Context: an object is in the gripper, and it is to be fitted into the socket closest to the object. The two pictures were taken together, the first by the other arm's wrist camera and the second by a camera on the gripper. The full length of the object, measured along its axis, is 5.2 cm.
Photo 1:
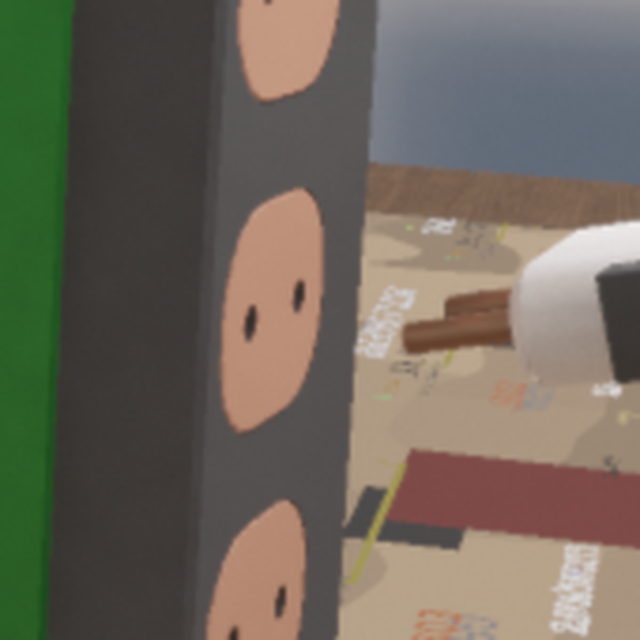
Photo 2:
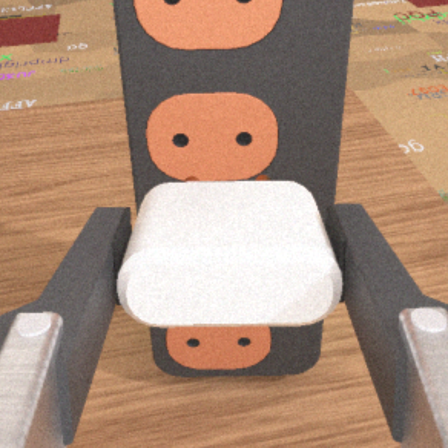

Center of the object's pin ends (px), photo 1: (427, 324)
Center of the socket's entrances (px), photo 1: (275, 309)
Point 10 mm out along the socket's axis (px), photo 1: (344, 319)
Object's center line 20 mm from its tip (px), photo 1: (571, 306)
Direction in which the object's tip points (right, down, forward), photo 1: [-0.88, 0.15, 0.45]
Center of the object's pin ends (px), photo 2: (227, 182)
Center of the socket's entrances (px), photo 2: (212, 139)
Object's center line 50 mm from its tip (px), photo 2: (229, 287)
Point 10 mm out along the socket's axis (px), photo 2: (212, 159)
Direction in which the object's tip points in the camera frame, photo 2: [0.01, -0.22, 0.98]
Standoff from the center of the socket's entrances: 20.4 mm
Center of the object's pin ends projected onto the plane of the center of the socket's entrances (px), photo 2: (226, 139)
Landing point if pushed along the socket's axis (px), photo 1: (285, 304)
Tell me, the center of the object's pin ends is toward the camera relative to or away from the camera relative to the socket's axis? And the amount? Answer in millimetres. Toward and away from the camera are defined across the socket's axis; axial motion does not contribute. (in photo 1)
Away, 4.1 mm
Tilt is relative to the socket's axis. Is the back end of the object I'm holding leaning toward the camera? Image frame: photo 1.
Yes.
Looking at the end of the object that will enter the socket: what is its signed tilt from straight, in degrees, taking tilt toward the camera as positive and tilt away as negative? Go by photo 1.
-4°
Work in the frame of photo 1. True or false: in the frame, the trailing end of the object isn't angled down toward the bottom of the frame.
True
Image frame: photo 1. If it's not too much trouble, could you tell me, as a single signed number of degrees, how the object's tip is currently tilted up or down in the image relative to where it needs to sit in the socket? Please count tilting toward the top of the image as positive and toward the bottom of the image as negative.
-15°
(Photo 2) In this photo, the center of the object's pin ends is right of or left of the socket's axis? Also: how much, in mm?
Right, 4.1 mm
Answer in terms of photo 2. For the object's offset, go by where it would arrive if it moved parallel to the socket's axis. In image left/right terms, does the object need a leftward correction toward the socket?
Yes
